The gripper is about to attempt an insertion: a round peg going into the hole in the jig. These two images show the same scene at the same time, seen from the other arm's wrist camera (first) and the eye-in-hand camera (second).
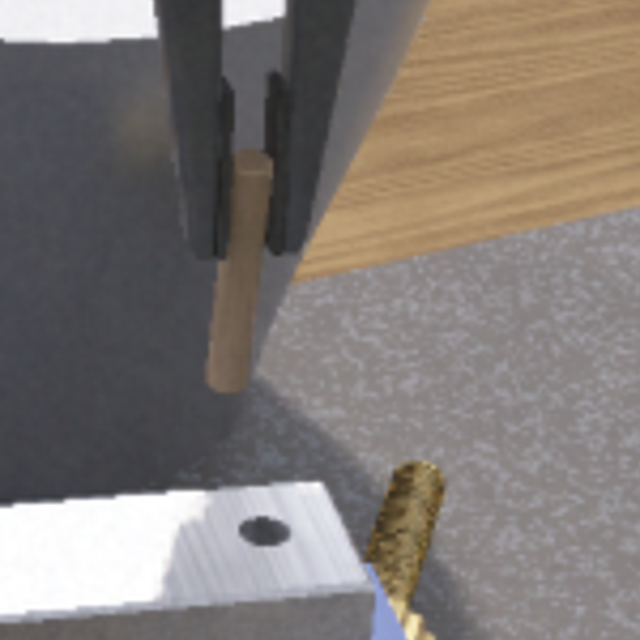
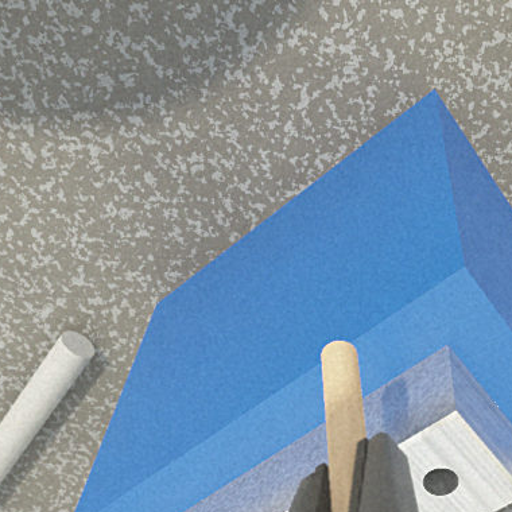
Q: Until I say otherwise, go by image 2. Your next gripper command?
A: Tilt the round peg's back end 5° left and 7° closer to the camera, pivoting on its tip. Shift the round peg 11.8 mm right and 20.3 mm farther from the camera. Then slide it straight in.
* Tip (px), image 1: (226,382)
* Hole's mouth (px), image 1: (264,531)
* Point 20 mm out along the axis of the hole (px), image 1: (278,340)
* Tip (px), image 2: (339,353)
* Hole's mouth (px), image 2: (440,482)
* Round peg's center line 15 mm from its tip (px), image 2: (347,448)
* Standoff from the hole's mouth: 1.3 mm
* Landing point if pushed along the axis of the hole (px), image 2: (339,347)
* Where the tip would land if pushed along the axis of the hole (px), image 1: (226,393)
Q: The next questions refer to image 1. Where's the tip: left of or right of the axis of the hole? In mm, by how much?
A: Left, 4.4 mm
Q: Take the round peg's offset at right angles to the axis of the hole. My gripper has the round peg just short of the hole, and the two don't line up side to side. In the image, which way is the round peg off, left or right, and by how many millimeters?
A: Left, 4.4 mm
